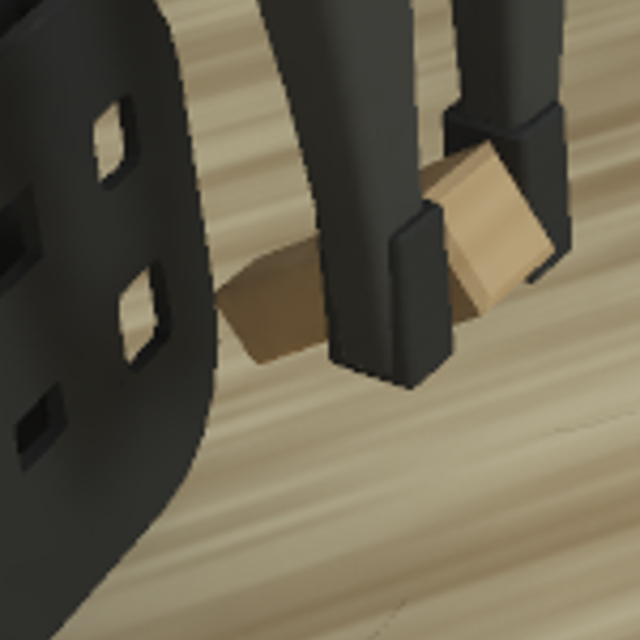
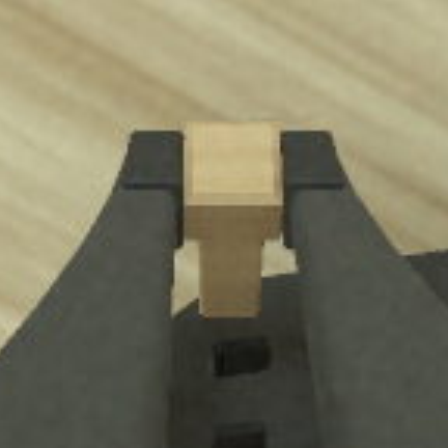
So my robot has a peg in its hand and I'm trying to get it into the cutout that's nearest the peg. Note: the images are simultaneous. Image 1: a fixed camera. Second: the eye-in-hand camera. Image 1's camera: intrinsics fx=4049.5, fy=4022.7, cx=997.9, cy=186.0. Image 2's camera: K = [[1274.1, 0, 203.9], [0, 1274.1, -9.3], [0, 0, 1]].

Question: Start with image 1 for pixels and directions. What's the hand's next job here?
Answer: Tilt the peg's tail end 18° down in the image and 27° away from the camera, pivoting on its tip. Shift the peg 1.8 mm down in the image and 2.2 mm away from the camera. Then slide it straight in.

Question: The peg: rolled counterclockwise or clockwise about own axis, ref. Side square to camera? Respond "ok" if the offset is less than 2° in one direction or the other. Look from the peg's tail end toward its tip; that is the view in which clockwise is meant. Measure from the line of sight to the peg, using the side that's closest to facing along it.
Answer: Counterclockwise
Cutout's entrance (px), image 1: (146, 317)
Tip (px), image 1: (261, 310)
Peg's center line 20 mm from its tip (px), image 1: (409, 255)
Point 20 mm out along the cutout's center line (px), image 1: (352, 342)
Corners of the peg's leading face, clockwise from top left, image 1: (209, 295), (265, 250), (312, 325), (258, 370)
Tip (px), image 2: (228, 290)
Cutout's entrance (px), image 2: (240, 356)
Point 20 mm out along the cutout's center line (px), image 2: (211, 227)
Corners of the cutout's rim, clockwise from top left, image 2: (211, 342), (270, 333), (270, 370), (208, 379)
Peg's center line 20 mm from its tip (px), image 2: (231, 208)
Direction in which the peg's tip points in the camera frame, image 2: [0.00, 0.66, 0.75]
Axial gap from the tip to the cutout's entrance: 12.1 mm
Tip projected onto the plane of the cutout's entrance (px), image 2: (246, 367)
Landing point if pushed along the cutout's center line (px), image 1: (137, 294)
